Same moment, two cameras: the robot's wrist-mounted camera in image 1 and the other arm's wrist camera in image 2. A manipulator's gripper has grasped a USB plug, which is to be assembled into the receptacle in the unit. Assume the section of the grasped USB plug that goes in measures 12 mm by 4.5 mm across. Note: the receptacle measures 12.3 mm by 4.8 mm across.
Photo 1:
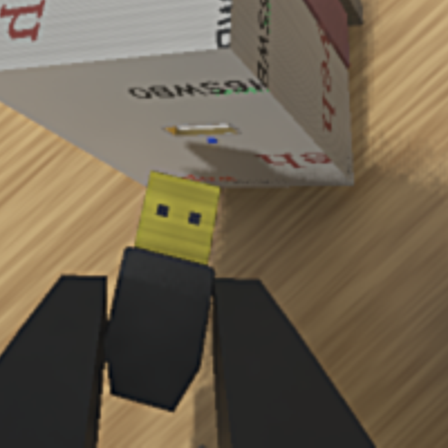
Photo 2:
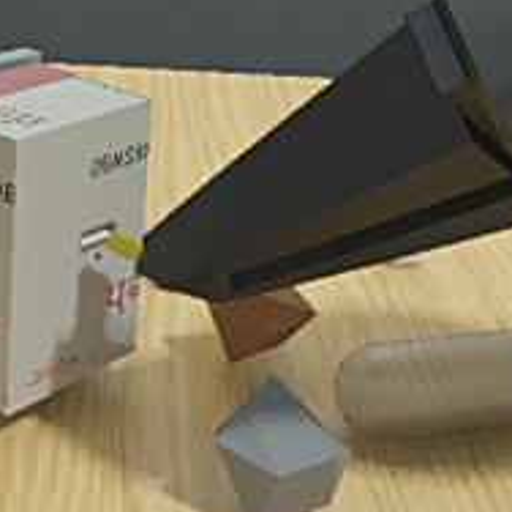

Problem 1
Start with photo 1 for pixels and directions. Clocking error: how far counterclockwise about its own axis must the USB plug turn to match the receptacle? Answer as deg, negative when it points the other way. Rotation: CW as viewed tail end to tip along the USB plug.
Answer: +26
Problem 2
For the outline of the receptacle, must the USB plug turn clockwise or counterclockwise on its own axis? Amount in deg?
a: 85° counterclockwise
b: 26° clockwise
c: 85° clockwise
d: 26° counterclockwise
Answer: d
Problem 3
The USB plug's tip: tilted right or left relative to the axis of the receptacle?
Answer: right
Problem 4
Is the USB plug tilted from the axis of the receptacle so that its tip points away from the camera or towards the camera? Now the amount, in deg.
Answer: towards, 4°
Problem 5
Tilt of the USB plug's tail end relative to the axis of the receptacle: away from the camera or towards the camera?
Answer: away
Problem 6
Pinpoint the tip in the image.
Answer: [185, 180]
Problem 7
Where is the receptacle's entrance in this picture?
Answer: [200, 130]
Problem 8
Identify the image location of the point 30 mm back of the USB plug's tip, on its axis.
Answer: [144, 393]
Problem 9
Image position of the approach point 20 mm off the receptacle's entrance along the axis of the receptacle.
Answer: [191, 255]
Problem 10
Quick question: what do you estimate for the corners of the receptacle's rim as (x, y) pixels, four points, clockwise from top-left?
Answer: [163, 127], [228, 124], [238, 133], [175, 135]
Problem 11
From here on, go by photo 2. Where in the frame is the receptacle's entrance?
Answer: [98, 236]
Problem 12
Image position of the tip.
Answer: [122, 244]
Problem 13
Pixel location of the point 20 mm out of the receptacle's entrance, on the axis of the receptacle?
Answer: [163, 261]
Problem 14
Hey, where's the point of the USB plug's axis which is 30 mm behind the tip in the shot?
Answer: [213, 288]
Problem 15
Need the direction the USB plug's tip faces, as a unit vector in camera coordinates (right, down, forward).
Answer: [-0.66, -0.28, 0.70]
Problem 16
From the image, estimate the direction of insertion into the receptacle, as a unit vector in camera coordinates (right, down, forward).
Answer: [-0.75, -0.25, 0.61]
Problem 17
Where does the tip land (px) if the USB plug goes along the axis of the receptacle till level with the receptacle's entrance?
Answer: [94, 233]
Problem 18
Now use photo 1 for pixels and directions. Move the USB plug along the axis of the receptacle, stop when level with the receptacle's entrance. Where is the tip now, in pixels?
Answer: [189, 128]
